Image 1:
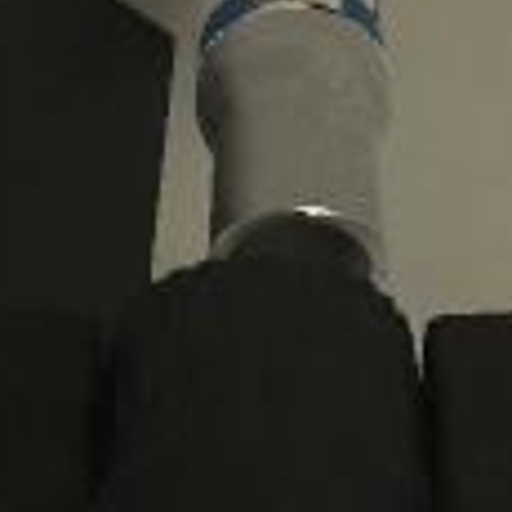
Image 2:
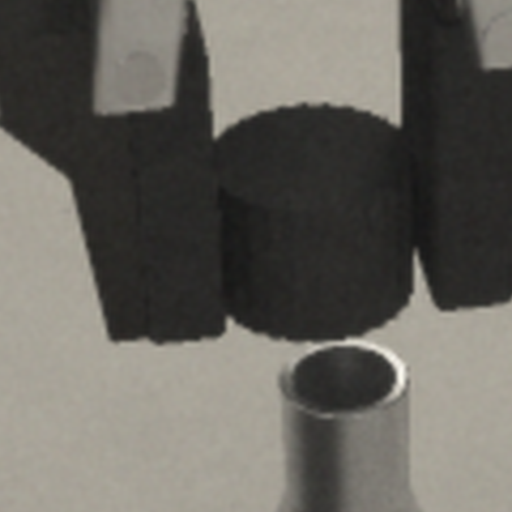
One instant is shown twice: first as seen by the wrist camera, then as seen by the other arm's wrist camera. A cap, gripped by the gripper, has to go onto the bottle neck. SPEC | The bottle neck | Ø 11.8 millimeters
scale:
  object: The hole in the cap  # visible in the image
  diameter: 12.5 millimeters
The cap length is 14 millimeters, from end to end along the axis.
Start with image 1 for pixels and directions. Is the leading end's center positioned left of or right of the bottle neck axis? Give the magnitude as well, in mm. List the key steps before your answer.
Leading end at (261, 354), bottle neck at (297, 270)
Gap along the axis ≈ 9.5 mm
Pushed straight on, it lands at (262, 254)
Its miss has a component of 35.4 px left
Scale that way ≈ 15.39 px/mm
Offset = 35.4 / 15.39 = 2.3 mm
=> left, 2.3 mm

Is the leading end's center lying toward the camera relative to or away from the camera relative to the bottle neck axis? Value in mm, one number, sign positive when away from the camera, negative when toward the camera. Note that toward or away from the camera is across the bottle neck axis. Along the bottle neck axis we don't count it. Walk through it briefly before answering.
Image 1: leading end at (261, 354), bottle neck at (297, 270)
Image 2: leading end at (313, 285), bottle neck at (344, 377)
Let g be the gap along the axis, d the offset away from image 1's camera, and s the offset to the right in image 1
s ≈ -2.3 mm
In image 1 it looks 5.5 mm out along the axis: 0.7 g + 0.71 d + 0.01 s = 5.5
In image 2 it looks 8.3 mm out along the axis: 0.79 g - 0.6 d + 0.1 s = 8.3
Solving: g = 9.6 mm, d = -1.6 mm
=> -1.6
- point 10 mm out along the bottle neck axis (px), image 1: (300, 375)
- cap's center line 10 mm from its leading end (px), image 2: (311, 191)
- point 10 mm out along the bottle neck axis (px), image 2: (341, 288)
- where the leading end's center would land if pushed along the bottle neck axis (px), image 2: (316, 369)

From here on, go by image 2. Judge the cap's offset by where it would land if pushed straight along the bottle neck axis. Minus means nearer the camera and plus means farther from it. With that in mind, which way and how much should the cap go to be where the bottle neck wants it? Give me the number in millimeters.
-1.3 mm
